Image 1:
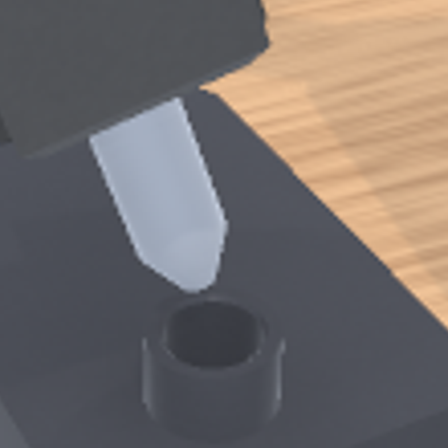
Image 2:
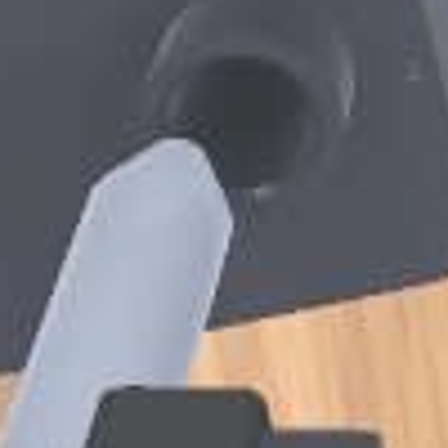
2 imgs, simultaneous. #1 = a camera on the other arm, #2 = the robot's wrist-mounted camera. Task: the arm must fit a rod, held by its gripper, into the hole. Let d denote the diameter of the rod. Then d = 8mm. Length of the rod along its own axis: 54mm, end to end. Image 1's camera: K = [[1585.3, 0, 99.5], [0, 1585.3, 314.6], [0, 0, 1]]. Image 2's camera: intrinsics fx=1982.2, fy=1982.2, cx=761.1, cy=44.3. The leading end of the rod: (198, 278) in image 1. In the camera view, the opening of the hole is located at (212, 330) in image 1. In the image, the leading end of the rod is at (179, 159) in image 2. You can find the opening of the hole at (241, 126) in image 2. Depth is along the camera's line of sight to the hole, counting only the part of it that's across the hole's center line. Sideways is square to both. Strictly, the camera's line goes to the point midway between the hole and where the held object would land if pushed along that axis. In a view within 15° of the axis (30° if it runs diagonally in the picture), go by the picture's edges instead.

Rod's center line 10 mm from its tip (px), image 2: (138, 283)
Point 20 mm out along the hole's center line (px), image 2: (192, 294)
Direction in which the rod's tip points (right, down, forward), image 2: [-0.01, -0.63, 0.78]
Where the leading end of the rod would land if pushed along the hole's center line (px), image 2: (188, 133)
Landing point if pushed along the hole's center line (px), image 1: (198, 308)
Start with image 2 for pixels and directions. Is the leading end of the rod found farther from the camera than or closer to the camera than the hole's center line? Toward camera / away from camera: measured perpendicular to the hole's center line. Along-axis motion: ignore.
Farther
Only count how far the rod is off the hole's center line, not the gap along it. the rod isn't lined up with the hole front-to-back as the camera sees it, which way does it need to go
forward, toward the camera
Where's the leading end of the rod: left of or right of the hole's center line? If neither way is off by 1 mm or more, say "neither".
Left
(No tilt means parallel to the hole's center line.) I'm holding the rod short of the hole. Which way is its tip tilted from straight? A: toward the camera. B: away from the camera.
A
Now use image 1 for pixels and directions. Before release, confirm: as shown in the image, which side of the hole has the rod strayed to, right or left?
Left
